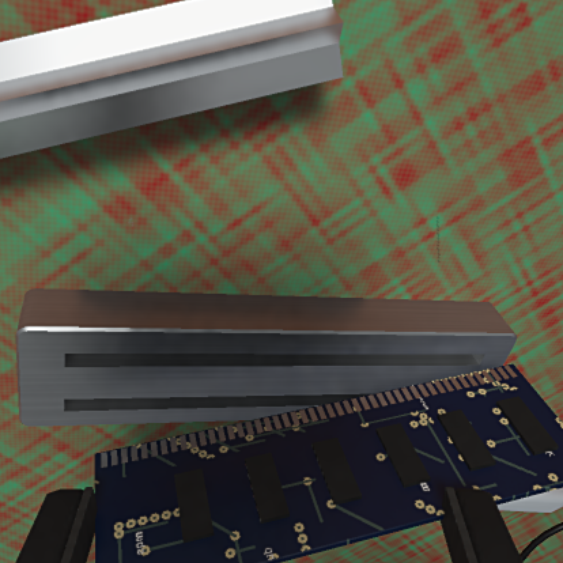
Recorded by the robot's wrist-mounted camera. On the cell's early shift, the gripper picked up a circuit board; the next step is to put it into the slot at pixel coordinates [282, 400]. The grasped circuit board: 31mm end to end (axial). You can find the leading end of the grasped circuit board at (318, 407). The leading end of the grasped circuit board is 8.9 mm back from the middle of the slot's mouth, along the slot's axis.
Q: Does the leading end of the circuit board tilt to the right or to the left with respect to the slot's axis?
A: Left
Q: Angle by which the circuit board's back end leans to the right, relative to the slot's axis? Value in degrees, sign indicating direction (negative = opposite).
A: 3.1
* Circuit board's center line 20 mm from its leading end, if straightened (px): (346, 487)
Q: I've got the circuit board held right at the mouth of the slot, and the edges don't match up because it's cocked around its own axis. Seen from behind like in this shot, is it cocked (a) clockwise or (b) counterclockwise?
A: b
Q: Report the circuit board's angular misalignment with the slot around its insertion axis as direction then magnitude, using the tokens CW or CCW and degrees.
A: CCW 12.2
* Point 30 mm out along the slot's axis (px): (315, 518)
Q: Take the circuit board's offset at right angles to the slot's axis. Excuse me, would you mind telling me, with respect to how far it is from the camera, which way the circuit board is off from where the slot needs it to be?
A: Too near the camera
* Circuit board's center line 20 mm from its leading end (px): (351, 485)
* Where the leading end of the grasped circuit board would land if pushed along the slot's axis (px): (308, 377)
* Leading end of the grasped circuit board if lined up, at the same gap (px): (290, 431)
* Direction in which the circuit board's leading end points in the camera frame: [-0.25, -0.53, 0.81]
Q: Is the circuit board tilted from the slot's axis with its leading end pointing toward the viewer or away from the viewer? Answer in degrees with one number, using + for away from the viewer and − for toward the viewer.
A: 0.5
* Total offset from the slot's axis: 9.0 mm
